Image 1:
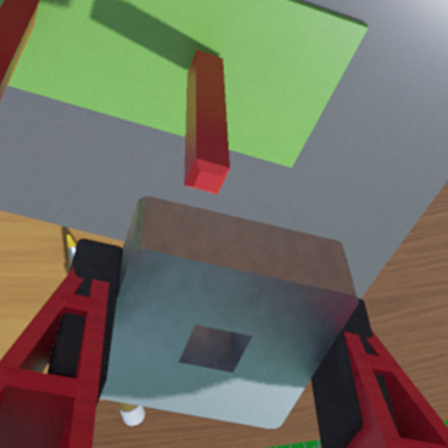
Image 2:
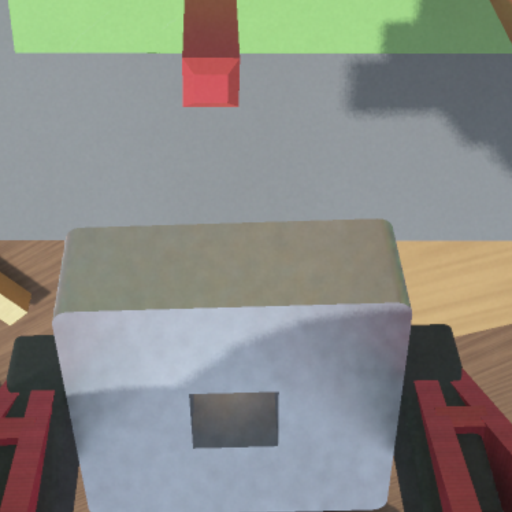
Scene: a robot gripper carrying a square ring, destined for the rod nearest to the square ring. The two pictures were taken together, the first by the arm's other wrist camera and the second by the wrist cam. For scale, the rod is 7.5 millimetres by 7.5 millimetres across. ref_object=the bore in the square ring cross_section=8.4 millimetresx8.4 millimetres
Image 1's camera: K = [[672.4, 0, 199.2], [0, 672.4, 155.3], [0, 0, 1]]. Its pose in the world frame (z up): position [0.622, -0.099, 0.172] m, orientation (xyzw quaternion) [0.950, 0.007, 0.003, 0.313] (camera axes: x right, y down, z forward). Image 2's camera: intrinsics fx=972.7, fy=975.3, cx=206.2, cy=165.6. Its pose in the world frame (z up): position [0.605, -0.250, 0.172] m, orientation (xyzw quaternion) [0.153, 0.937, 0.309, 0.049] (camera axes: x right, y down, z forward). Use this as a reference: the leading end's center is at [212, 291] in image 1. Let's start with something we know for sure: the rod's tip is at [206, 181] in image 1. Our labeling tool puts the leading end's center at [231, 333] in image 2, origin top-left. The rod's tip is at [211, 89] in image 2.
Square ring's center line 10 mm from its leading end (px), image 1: [214, 342]
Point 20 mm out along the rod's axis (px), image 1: [208, 250]
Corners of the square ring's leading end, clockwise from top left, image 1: [140, 192], [346, 241], [271, 371], [92, 337]
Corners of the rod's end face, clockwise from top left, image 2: [194, 74], [228, 74], [227, 103], [194, 103]
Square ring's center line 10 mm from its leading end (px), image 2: [234, 411]
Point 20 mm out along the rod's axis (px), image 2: [211, 181]
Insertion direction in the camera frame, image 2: [0.00, -0.59, 0.80]
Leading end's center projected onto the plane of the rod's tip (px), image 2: [225, 133]
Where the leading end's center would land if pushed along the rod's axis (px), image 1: [209, 152]
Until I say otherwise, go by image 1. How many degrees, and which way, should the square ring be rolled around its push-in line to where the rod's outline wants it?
2° clockwise.
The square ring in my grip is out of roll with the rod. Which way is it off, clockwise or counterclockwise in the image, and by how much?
Counterclockwise, by 2°.
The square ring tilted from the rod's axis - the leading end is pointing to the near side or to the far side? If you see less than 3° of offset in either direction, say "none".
none
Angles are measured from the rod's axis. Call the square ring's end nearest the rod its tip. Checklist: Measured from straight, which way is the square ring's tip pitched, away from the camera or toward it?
The tip is pitched 2° away from the camera.
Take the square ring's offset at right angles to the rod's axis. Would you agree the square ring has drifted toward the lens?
Yes
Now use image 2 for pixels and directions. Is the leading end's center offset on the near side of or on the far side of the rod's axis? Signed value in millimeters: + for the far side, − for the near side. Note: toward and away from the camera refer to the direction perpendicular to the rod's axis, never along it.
7.2
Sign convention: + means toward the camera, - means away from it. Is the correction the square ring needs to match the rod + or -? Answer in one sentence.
The correction is +.
